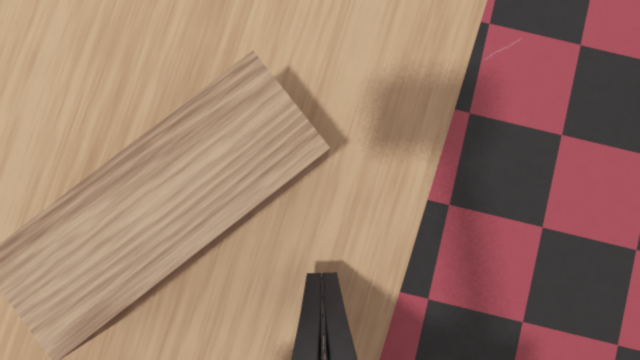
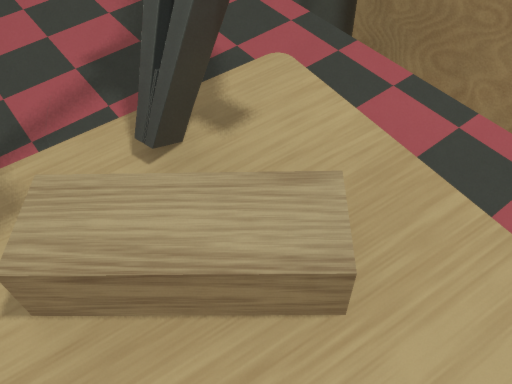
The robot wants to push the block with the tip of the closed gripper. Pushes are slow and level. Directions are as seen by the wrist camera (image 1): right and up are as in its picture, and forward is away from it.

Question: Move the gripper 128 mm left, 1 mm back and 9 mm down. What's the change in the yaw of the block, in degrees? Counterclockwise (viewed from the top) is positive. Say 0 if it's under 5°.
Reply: -16

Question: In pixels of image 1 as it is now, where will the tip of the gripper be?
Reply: [49, 311]

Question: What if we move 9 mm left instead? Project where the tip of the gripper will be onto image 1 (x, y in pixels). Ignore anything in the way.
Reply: [302, 291]
